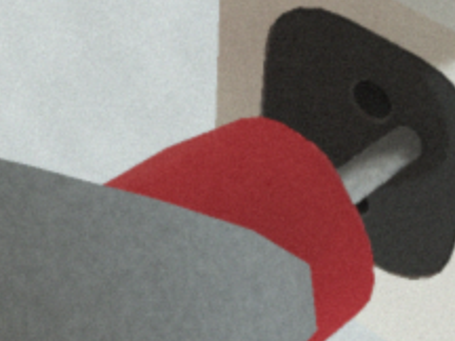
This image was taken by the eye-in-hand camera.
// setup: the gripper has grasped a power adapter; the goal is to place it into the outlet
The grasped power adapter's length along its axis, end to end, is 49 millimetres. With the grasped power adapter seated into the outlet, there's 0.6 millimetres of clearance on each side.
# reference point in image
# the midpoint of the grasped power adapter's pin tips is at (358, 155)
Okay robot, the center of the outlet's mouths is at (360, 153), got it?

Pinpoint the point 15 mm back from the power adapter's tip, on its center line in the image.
(279, 210)
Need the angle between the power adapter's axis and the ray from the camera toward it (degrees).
50 degrees
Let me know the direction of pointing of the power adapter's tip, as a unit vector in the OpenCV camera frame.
[0.75, -0.42, 0.51]
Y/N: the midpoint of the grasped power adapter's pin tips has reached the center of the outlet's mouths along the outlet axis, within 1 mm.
Yes
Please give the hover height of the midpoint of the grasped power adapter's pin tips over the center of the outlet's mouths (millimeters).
1 mm
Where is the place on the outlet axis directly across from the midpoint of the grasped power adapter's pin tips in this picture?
(357, 155)
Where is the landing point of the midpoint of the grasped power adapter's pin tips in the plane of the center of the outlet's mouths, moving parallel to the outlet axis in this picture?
(361, 152)
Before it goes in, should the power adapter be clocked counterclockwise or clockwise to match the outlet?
counterclockwise
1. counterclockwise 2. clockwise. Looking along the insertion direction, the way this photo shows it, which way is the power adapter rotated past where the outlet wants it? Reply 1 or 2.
2
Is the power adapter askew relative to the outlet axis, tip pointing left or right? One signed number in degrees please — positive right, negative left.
8
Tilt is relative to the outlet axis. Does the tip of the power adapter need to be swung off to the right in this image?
No.
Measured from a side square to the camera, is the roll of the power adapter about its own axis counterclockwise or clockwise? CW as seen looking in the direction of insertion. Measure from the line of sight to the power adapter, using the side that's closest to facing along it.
Clockwise
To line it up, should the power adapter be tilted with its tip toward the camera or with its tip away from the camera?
Tilt it 4° with its tip toward the camera.
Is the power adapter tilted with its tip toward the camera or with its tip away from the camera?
It's tilted 4° with its tip away from the camera.
